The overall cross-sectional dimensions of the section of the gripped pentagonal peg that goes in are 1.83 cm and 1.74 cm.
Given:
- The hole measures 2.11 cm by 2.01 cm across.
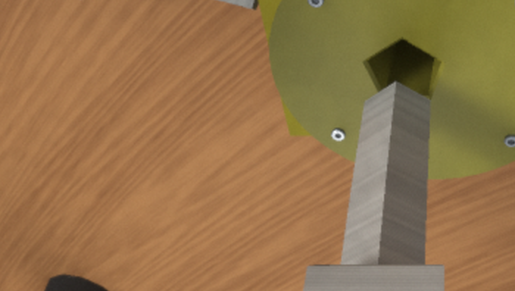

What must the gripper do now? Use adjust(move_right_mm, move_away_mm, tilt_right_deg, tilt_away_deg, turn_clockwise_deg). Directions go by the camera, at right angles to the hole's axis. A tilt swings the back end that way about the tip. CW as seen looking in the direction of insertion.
adjust(-0.4, -6.1, -3, 2, 0)
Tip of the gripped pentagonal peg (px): x=398, y=108
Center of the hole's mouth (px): x=404, y=72
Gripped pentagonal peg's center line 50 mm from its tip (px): x=385, y=245
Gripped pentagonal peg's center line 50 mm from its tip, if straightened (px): x=371, y=248
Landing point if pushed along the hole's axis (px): x=402, y=89
